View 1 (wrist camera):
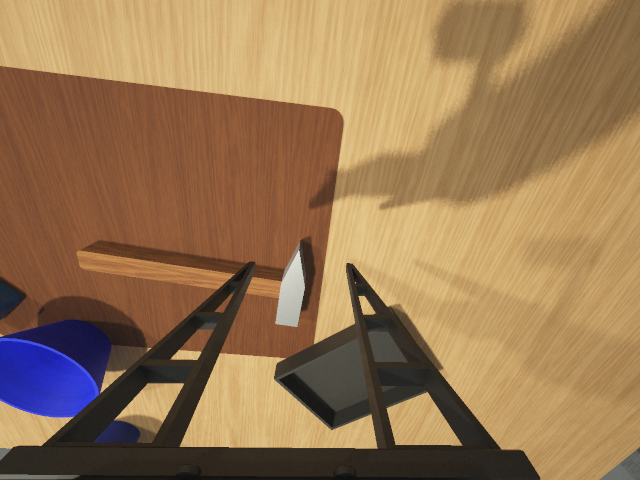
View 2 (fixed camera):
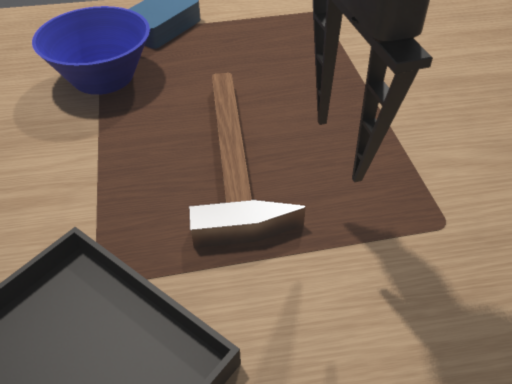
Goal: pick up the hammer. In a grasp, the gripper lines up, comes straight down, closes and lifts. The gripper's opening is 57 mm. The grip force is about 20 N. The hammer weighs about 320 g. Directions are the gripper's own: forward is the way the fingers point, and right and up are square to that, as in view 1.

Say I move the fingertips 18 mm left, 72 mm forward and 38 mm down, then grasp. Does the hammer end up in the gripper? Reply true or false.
true
